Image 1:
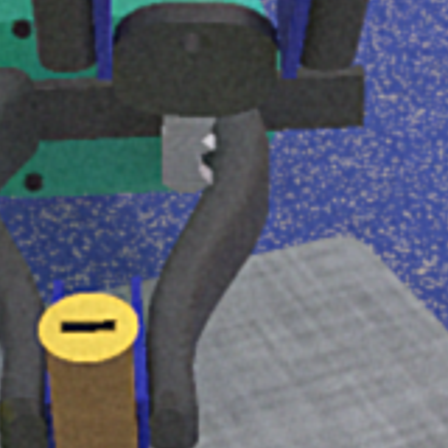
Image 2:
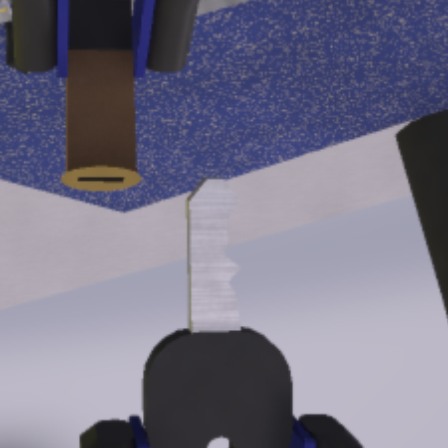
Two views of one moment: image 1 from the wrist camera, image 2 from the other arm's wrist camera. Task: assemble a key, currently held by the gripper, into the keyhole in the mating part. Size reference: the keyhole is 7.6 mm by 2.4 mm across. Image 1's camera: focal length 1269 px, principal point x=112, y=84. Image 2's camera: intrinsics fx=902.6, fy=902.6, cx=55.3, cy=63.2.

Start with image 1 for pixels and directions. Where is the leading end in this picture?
x=186, y=187
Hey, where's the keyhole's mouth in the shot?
x=88, y=326
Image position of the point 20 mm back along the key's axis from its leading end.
x=191, y=111
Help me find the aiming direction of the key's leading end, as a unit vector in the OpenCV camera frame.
[0.02, 0.57, 0.82]
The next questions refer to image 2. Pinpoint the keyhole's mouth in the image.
x=100, y=179
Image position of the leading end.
x=213, y=178
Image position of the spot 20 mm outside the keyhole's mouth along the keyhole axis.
x=102, y=302
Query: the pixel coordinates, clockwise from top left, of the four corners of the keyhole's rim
x=78, y=176, x=124, y=177, x=123, y=181, x=77, y=180
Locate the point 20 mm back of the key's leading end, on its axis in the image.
x=215, y=321
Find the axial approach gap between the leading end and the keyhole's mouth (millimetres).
6.6 mm
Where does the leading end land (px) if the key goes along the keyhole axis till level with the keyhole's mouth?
x=210, y=134
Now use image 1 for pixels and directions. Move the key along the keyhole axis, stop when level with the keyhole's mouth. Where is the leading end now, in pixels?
x=187, y=222
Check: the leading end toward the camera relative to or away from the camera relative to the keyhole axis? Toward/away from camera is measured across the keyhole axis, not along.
Away
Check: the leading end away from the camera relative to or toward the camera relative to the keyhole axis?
Away
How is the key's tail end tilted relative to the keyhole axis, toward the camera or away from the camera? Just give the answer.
Toward
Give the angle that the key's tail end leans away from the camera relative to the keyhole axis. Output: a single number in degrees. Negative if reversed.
-24
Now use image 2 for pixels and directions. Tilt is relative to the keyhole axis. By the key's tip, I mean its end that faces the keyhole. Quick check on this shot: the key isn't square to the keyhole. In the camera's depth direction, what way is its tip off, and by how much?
Toward the camera, 24°
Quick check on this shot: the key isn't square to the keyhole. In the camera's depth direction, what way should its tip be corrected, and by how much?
Away from the camera, 24°
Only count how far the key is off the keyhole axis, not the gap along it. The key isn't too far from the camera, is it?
No, it isn't.
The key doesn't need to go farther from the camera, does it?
Yes, it does.
